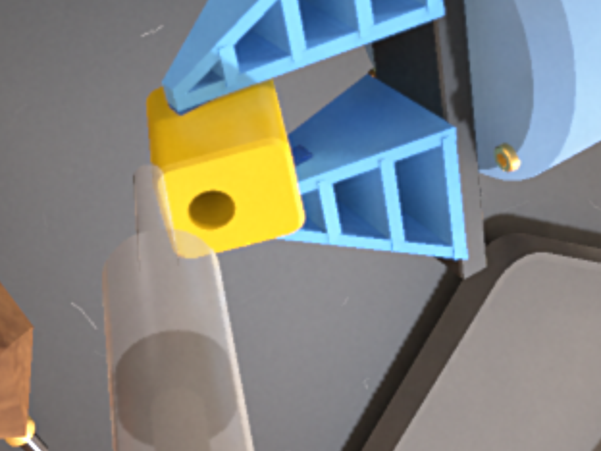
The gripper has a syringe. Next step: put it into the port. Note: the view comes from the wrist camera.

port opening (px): [211, 210]
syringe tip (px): [148, 177]
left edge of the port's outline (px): [187, 213]
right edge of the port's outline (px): [235, 207]
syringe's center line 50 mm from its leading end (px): [176, 401]
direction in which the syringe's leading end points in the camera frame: [-0.03, -0.70, 0.71]
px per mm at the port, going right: 6.3

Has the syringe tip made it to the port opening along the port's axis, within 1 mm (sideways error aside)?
yes
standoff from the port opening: 0.7 mm
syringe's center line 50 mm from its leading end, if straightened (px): [166, 402]
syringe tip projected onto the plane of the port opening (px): [147, 174]

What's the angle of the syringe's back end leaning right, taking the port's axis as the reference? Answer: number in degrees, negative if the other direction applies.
+1

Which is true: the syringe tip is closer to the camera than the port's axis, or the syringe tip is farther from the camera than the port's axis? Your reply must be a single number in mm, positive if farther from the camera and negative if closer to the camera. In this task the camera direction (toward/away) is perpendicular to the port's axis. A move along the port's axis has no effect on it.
-8.2

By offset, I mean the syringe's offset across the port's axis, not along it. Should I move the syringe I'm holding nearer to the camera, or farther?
I should move it farther.

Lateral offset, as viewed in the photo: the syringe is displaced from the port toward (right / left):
Left

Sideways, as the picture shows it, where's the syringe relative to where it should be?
Too far left
